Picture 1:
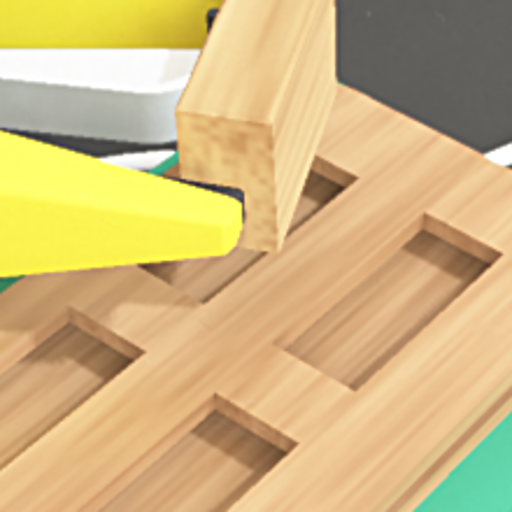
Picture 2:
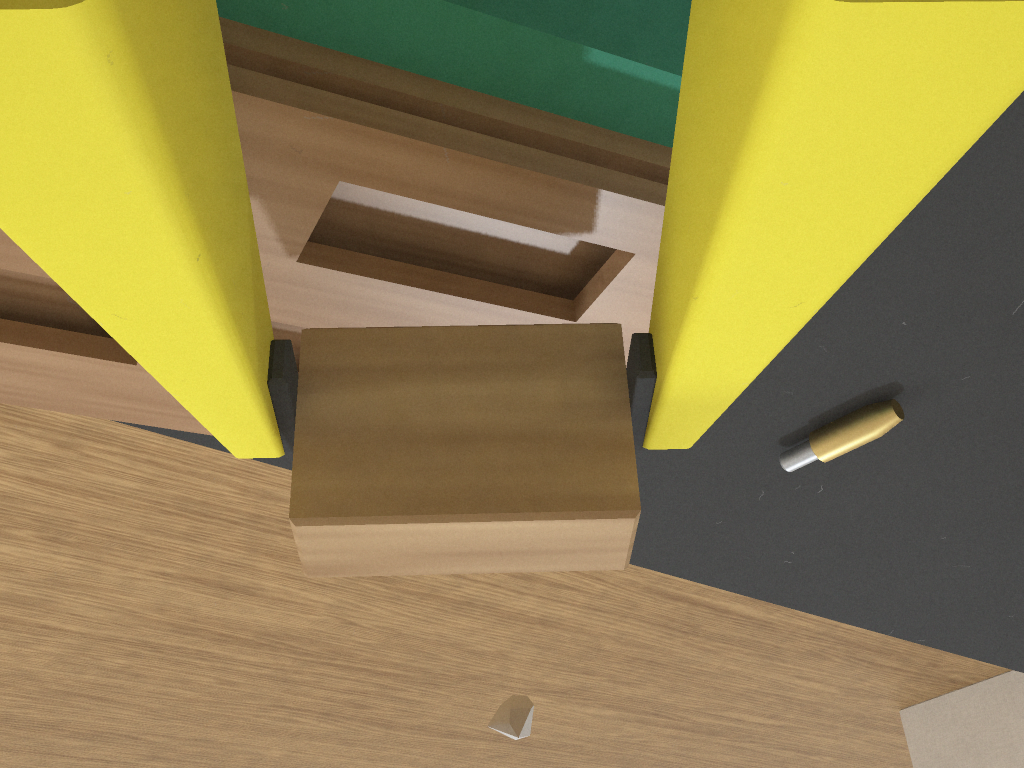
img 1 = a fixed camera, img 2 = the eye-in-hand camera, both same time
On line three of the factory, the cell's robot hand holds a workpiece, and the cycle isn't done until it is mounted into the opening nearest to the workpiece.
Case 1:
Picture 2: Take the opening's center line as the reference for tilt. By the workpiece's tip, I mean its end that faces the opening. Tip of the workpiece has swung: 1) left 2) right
2

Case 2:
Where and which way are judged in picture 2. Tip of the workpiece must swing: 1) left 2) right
1

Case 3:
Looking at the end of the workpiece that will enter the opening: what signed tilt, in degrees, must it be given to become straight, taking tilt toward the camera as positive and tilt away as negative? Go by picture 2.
2°

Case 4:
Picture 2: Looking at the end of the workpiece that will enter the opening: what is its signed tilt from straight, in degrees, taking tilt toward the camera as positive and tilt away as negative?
-2°

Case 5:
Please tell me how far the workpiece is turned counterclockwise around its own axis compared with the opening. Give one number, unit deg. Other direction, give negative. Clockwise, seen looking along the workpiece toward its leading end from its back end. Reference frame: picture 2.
25

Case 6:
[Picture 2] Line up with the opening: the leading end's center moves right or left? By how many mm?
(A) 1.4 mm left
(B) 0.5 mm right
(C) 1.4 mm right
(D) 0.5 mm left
C

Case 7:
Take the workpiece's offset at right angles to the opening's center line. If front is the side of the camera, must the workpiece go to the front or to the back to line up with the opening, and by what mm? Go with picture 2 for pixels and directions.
To the front, 3.0 mm.
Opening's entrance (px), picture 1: (246, 217)
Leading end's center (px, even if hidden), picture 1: (264, 167)
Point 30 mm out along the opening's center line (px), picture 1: (244, 40)
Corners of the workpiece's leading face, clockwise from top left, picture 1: (254, 88), (331, 99), (275, 252), (193, 239)
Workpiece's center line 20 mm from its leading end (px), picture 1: (258, 48)
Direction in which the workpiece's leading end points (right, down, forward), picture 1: [-0.03, 0.65, 0.76]
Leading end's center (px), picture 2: (462, 356)
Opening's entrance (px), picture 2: (468, 257)
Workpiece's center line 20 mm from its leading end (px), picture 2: (466, 524)
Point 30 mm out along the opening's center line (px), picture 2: (488, 504)
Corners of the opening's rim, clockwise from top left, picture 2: (339, 180), (635, 253), (576, 322), (296, 261)
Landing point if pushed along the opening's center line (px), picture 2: (456, 275)
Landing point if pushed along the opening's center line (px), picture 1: (264, 227)

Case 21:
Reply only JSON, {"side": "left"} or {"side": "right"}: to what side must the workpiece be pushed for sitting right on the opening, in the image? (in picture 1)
{"side": "left"}

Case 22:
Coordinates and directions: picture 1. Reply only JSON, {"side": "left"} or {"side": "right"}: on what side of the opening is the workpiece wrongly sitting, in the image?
{"side": "right"}
